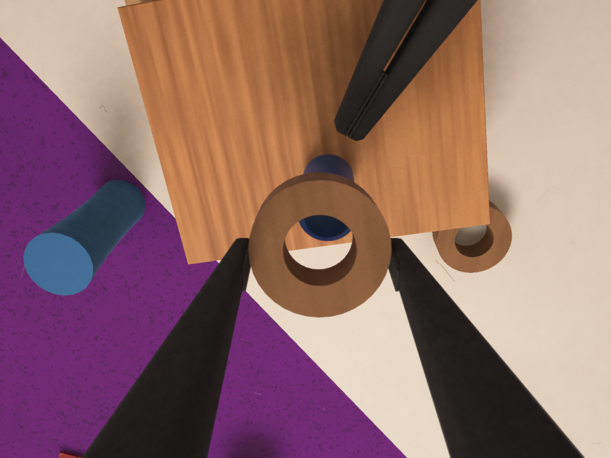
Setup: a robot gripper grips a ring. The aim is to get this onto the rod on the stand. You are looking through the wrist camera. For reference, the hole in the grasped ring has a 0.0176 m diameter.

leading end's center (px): (318, 236)
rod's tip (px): (327, 216)
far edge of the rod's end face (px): (326, 237)
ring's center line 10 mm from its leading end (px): (319, 247)
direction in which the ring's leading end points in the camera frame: [0.00, -0.24, 0.97]

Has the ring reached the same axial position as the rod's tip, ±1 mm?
no
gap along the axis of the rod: 7 mm
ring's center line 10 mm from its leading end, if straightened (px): (317, 253)
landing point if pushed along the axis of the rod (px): (319, 227)

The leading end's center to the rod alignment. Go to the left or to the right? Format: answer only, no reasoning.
right

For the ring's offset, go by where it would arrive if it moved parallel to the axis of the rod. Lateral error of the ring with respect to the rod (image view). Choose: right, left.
Left

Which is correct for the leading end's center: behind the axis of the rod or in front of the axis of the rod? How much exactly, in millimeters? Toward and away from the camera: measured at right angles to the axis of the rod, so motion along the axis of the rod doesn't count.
behind, 3 mm

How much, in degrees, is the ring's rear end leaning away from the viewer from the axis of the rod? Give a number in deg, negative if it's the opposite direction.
-9

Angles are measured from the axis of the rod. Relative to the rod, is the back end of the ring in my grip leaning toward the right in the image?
Yes

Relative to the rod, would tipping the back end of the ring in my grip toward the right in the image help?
No
